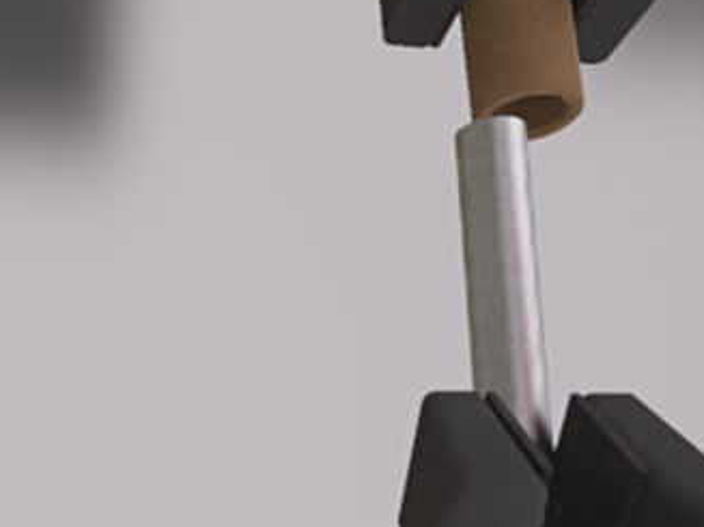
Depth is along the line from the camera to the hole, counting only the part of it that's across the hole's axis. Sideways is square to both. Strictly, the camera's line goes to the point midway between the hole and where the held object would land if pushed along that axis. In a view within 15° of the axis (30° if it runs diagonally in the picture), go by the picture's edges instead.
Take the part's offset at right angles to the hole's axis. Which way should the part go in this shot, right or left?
It should go right.

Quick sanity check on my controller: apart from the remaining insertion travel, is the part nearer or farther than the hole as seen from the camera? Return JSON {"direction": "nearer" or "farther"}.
{"direction": "nearer"}

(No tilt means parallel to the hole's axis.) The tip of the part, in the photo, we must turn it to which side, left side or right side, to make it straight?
left

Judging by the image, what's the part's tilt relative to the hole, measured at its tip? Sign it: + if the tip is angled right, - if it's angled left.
2°

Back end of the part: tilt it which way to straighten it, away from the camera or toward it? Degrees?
Toward the camera, 4°

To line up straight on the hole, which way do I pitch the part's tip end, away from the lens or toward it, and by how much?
Away from the lens, 4°
